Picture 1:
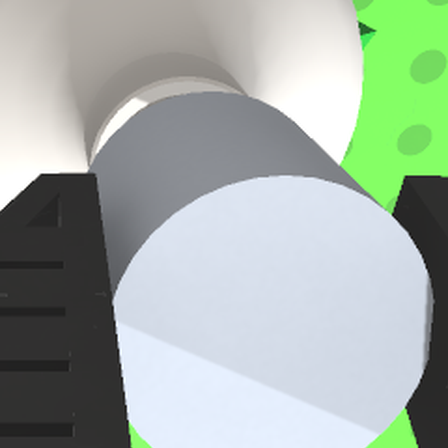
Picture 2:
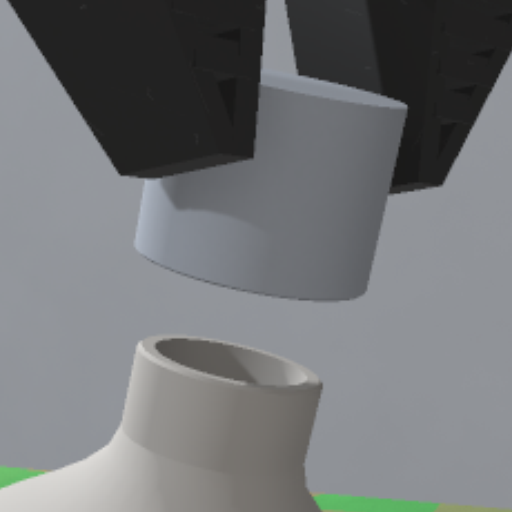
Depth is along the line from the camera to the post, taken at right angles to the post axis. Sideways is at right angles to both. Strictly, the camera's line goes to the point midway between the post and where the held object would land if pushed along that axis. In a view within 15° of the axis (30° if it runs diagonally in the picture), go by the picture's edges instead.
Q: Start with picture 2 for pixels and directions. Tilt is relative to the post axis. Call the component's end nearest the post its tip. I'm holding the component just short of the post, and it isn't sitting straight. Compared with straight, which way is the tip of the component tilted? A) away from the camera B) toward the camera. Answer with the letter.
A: A
